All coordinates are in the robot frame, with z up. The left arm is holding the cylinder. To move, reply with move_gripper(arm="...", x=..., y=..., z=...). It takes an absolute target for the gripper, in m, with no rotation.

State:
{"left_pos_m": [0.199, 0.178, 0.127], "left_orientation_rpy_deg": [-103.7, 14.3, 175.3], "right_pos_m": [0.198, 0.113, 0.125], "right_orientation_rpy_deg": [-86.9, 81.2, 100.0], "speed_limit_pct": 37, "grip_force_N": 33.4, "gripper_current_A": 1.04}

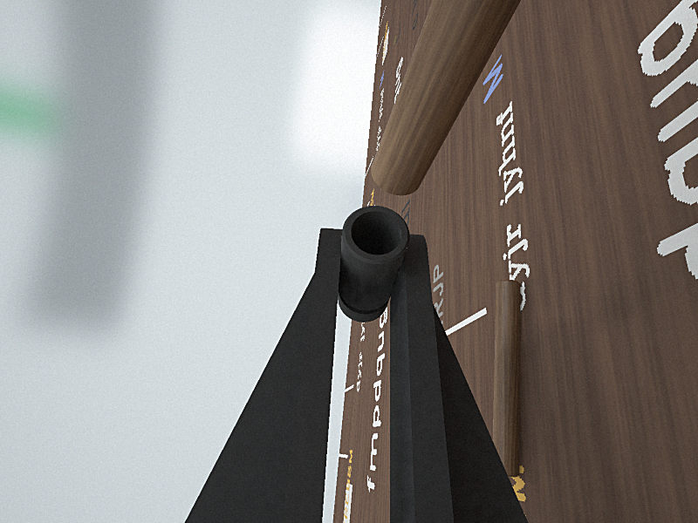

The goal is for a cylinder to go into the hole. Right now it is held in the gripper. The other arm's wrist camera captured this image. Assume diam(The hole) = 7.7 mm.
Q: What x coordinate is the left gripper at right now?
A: 0.199 m
